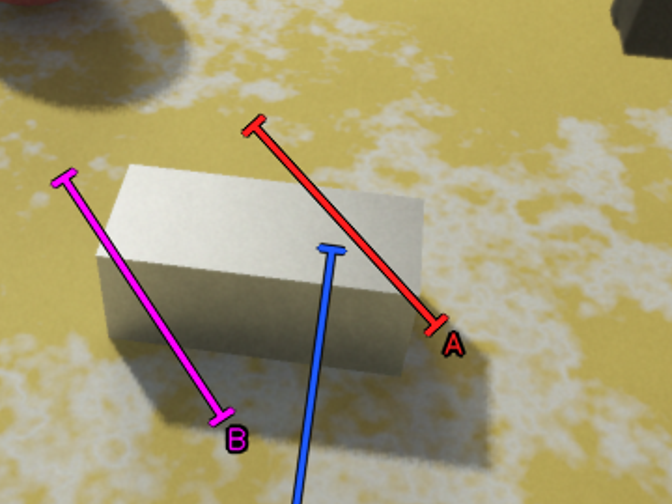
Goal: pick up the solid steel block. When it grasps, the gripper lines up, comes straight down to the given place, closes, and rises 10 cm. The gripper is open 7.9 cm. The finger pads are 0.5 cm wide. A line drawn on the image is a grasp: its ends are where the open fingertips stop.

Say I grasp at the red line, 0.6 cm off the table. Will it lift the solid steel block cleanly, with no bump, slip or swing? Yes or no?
No
